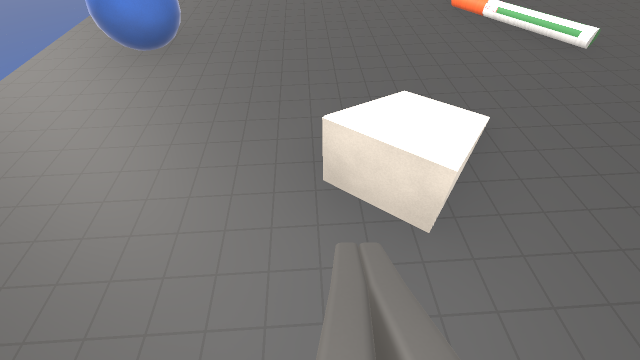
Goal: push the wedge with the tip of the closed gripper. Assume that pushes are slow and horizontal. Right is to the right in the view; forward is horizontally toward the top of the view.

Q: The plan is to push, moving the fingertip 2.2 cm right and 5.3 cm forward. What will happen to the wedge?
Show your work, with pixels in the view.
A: The push goes from (357, 277) to (398, 161).
In the view, it goes mostly up.
The center of mass is at (407, 143). Projected to the push's height, it's at (412, 127).
The push's line passes through the center of mass.
Pushing up, through the center of mass, slides it with almost no turn.
Answer: It slides along with almost no turn.

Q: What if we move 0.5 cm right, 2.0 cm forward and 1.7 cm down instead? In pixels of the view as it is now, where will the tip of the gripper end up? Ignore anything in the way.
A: (362, 248)
